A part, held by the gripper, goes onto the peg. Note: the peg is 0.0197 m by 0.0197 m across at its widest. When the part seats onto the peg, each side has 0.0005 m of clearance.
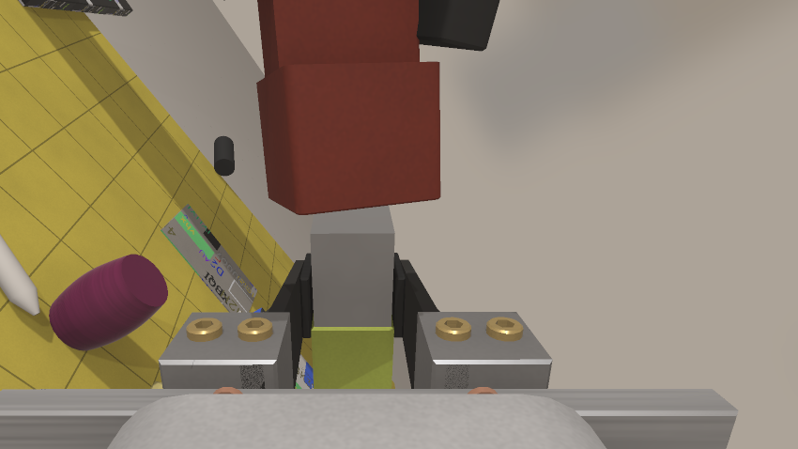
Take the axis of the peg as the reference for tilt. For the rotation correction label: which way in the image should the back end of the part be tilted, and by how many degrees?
Right, 3°

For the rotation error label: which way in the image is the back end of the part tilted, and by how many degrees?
Left, 3°

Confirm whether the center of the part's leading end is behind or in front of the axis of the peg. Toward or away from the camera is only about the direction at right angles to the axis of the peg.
In front

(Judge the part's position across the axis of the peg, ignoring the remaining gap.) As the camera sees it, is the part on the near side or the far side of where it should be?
the near side

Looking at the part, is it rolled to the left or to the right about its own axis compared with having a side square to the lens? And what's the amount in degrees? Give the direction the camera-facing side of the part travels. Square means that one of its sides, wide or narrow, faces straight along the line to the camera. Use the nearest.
19° right

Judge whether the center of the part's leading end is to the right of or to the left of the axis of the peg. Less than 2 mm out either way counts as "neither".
neither

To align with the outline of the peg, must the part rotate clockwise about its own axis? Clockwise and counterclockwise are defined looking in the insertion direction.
Yes

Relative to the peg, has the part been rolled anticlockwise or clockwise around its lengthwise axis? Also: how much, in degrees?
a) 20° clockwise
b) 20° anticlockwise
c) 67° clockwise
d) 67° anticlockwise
b

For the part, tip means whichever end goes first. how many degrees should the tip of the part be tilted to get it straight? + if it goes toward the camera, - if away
-10°
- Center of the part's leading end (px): (348, 198)
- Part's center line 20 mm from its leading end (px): (341, 80)
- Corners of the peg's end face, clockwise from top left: (315, 206), (388, 205), (395, 233), (310, 233)
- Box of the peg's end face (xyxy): [310, 205, 395, 233]
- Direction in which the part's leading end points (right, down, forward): [0.06, 0.96, 0.28]
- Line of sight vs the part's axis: 82°
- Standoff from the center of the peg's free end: 15.1 mm
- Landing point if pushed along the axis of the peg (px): (348, 273)
